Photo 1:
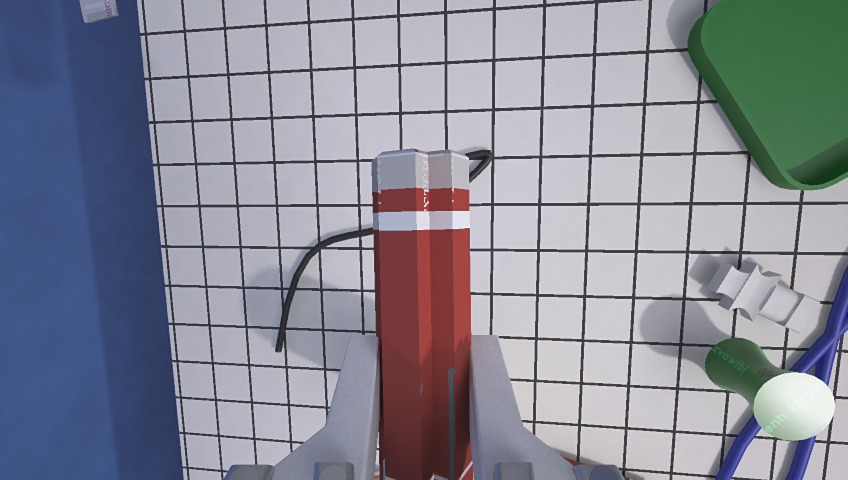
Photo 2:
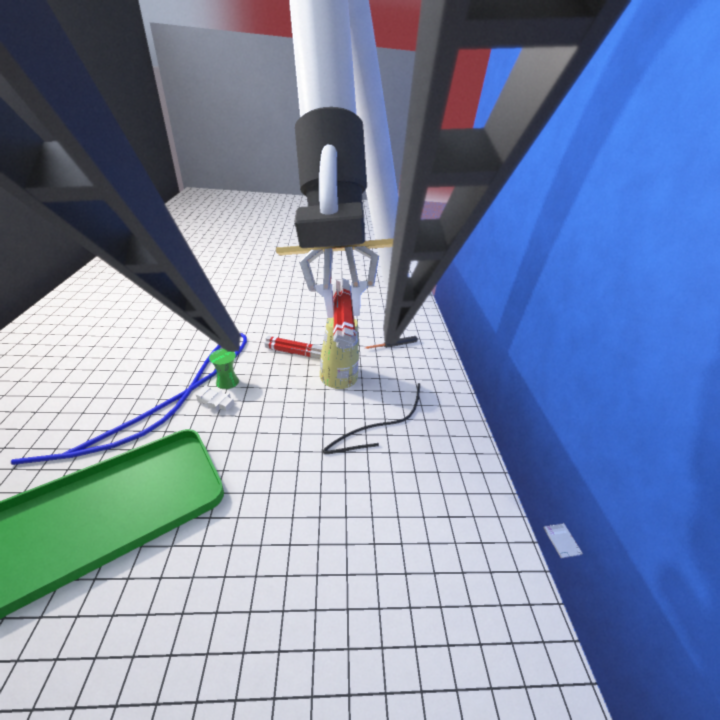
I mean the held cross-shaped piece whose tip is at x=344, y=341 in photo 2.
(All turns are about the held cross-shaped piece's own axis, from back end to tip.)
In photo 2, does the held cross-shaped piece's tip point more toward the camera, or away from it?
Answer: toward
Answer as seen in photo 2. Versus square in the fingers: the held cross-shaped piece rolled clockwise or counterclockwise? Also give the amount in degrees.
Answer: 29° clockwise
